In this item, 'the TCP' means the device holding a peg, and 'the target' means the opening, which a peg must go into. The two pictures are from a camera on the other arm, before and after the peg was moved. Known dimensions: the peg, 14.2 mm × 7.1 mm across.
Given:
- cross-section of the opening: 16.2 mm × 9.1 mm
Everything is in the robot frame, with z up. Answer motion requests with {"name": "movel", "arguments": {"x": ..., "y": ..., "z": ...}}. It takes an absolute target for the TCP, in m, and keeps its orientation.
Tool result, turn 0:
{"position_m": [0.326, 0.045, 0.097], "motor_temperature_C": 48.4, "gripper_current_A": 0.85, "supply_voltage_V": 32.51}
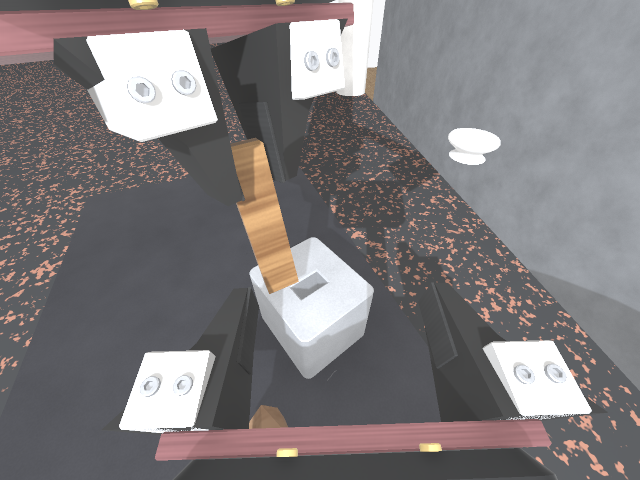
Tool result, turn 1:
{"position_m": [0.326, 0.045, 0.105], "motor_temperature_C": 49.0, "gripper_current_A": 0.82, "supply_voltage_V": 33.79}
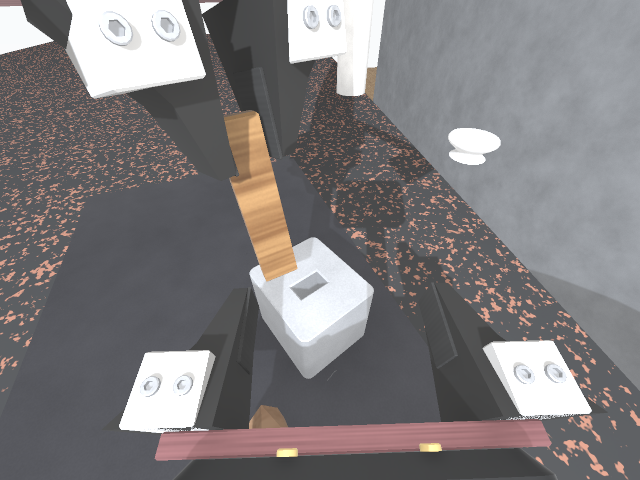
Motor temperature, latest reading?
49.0 C
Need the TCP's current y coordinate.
0.045
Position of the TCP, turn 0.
[0.326, 0.045, 0.097]
